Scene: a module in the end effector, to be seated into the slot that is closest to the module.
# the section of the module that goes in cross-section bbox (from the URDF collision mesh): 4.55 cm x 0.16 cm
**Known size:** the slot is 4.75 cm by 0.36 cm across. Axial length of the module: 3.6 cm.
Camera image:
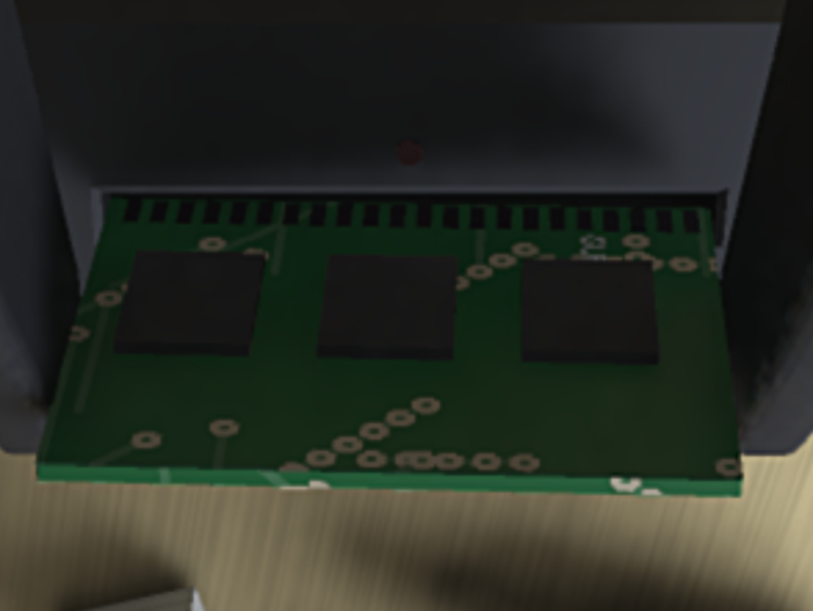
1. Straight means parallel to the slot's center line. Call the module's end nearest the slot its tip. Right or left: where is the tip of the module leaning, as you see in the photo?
right

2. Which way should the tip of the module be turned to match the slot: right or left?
Left

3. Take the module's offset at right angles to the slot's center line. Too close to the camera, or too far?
Too close.

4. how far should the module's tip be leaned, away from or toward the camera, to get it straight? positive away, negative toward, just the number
+4.4°

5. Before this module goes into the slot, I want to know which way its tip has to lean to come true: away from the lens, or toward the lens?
Away from the lens

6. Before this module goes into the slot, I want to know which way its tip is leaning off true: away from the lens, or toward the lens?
Toward the lens
